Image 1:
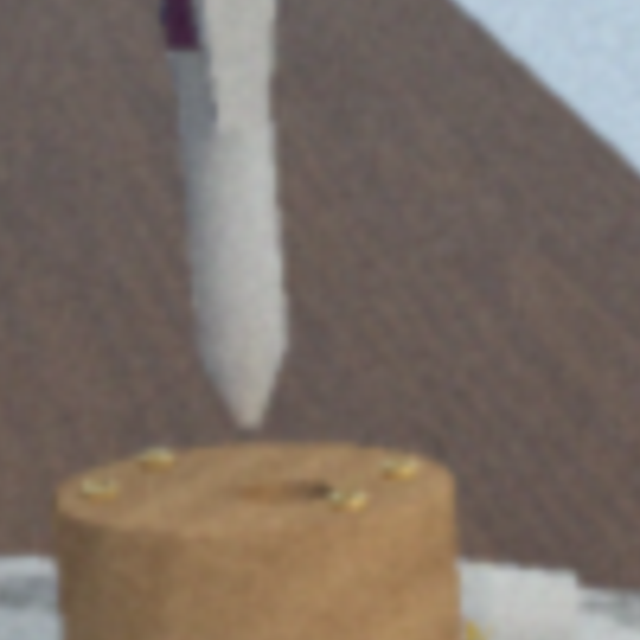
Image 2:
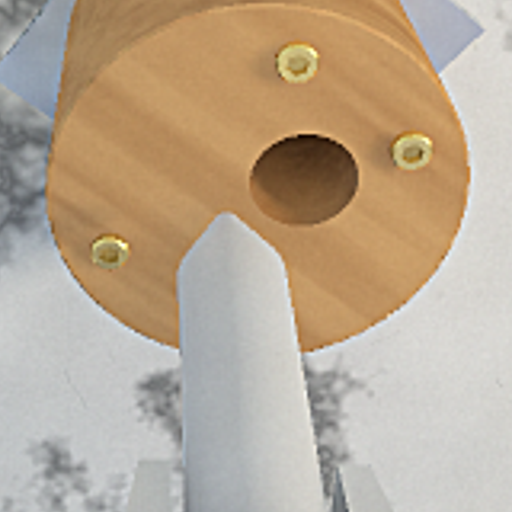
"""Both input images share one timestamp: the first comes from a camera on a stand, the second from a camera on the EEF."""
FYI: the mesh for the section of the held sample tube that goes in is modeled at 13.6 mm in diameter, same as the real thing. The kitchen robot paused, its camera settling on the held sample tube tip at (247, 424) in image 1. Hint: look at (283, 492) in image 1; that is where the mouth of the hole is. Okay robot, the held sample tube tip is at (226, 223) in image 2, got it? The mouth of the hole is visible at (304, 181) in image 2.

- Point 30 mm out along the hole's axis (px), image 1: (269, 295)
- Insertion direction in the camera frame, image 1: [0.08, 0.99, 0.06]
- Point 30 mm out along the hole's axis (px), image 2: (335, 316)
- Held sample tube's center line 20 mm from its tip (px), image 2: (235, 316)
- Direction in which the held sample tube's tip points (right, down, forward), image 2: [0.05, -0.49, 0.87]
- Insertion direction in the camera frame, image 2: [0.04, -0.49, 0.87]
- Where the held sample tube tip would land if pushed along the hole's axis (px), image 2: (222, 189)
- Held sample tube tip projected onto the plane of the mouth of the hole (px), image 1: (251, 478)
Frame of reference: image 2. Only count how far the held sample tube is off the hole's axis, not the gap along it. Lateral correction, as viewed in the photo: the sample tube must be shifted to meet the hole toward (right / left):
Right
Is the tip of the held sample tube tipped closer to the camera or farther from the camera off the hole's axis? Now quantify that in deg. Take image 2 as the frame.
0 deg
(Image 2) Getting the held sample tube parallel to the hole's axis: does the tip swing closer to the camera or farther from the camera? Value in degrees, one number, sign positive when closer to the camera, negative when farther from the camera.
0
